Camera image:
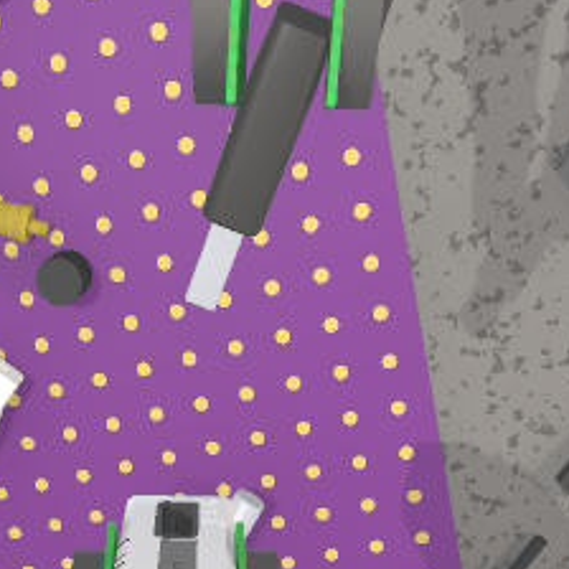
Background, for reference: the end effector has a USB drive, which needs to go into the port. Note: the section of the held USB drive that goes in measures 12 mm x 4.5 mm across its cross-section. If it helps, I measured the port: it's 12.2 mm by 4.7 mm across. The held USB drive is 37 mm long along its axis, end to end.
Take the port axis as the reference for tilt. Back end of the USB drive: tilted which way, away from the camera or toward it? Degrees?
Toward the camera, 14°

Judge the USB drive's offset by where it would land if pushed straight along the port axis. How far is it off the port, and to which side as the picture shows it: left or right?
3.5 mm to the right

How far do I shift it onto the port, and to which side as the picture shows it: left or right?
3.5 mm to the left

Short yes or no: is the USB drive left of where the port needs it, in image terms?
No

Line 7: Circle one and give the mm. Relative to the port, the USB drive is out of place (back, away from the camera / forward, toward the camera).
Back, away from the camera, 10.5 mm

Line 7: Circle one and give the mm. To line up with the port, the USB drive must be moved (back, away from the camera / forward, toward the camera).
Forward, toward the camera, 10.5 mm

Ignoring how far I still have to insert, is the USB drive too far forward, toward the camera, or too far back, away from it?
It's too far back.

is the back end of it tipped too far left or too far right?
right
